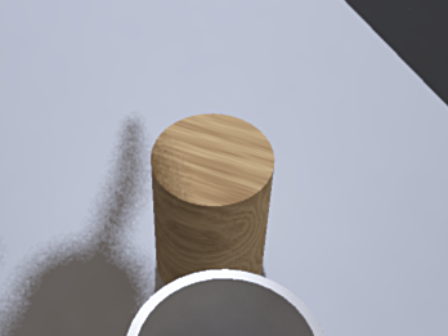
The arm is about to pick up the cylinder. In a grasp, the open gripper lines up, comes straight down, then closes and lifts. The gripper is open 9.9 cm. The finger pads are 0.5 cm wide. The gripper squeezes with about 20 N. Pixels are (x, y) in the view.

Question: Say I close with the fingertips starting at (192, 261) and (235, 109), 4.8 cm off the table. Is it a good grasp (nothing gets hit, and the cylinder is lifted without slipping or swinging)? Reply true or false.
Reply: true
